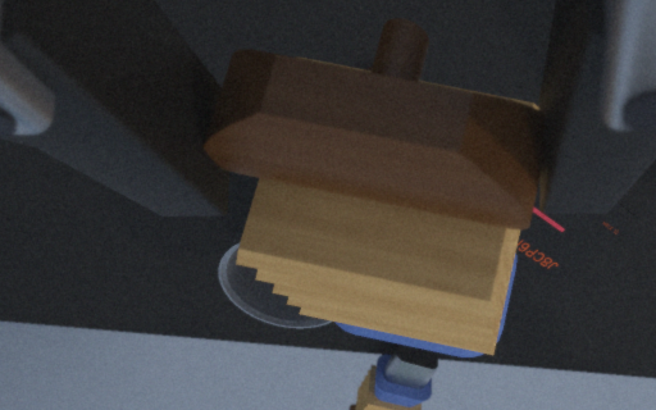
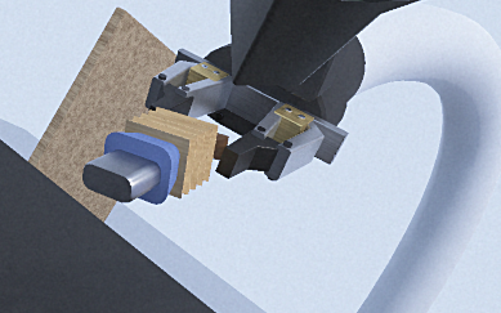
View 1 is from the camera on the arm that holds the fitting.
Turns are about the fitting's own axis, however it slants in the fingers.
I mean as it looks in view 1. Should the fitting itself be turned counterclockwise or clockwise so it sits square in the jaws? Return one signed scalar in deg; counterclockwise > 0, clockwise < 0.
+12
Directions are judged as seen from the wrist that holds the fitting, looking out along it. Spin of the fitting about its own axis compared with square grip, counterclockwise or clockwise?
Clockwise
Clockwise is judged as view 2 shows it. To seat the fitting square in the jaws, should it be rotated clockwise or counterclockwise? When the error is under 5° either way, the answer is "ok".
Clockwise
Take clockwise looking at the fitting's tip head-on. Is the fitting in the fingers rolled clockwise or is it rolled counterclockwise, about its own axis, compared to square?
Counterclockwise
